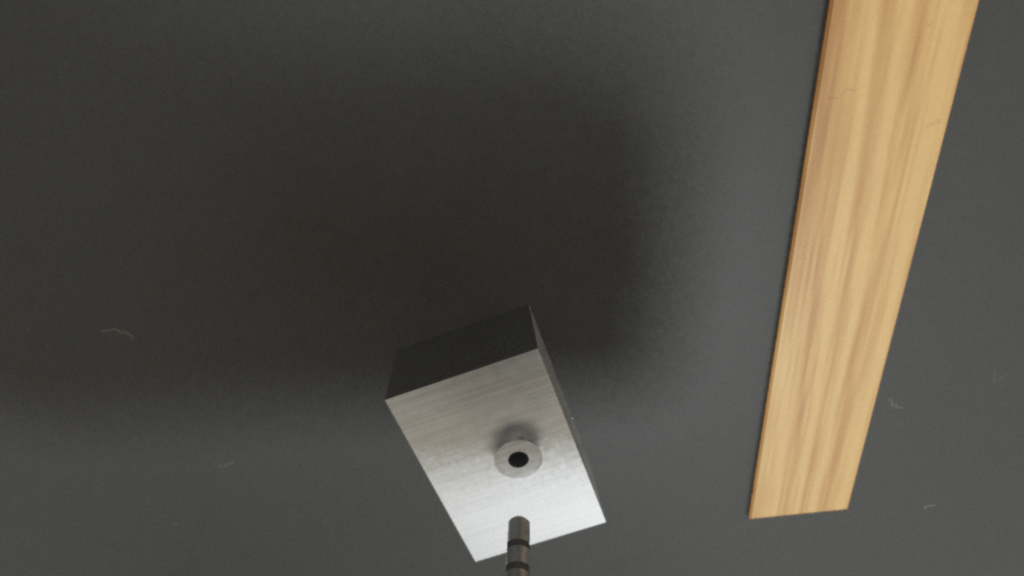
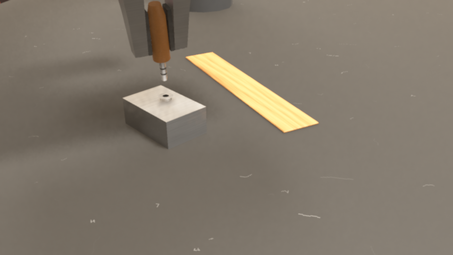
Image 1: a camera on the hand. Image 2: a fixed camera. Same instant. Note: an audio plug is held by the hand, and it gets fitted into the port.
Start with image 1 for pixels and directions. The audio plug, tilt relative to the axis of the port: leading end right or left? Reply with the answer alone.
Right
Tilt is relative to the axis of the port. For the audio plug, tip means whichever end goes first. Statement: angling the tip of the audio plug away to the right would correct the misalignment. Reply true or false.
false
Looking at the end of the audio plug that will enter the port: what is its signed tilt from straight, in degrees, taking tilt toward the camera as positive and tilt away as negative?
10°
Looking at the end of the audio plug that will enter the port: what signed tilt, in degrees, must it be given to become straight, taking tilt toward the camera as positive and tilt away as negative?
-10°
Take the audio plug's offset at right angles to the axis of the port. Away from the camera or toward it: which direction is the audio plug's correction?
Toward the camera.
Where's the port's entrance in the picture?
(518, 459)
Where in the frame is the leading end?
(519, 519)
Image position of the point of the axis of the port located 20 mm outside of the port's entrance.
(528, 557)
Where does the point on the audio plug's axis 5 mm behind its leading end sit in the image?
(518, 549)
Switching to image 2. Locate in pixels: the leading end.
(164, 79)
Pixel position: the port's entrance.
(165, 95)
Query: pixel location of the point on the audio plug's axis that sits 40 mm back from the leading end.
(155, 14)
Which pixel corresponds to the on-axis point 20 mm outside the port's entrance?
(163, 63)
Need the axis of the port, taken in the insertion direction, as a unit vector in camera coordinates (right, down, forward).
[0.01, 0.88, 0.47]
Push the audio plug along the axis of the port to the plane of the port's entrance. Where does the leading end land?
(165, 97)
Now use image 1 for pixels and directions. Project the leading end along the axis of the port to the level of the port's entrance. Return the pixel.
(514, 470)
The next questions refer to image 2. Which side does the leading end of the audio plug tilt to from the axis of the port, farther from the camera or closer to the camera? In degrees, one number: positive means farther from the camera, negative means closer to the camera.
11
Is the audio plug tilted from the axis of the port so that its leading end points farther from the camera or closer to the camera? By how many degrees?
Farther, 11°
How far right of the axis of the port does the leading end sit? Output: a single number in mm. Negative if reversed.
0.0
